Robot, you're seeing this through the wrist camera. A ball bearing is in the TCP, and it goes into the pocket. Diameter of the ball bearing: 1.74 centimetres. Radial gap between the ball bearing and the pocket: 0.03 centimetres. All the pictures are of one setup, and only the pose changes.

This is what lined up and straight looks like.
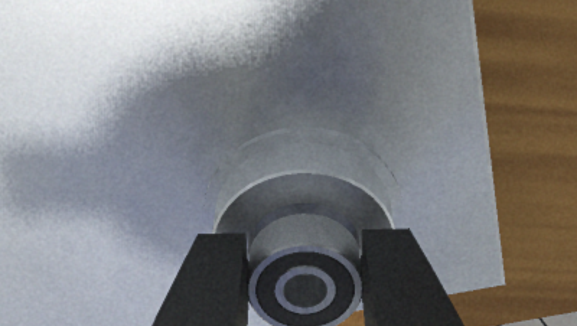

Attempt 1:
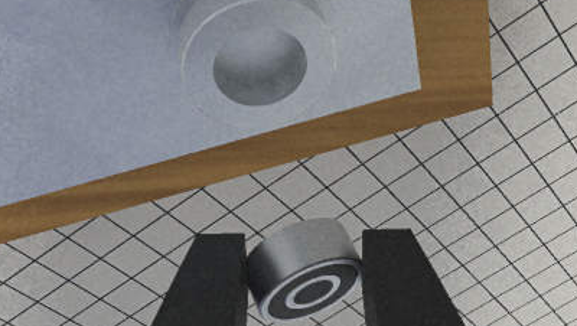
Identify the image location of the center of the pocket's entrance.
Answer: (260, 68)
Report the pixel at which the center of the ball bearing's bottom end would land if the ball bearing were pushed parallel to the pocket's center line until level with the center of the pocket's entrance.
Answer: (257, 100)
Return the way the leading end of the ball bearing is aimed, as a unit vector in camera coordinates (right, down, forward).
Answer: [-0.39, -0.74, 0.55]

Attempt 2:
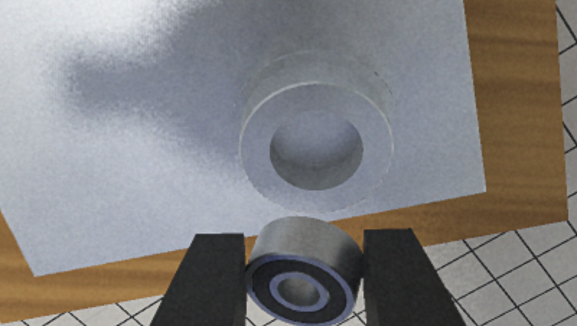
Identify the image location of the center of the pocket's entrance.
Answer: (316, 151)
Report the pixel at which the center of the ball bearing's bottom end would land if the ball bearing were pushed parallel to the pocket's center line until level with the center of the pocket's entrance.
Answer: (306, 151)
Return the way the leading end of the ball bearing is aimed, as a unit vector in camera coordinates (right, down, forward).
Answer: [0.23, -0.64, 0.73]
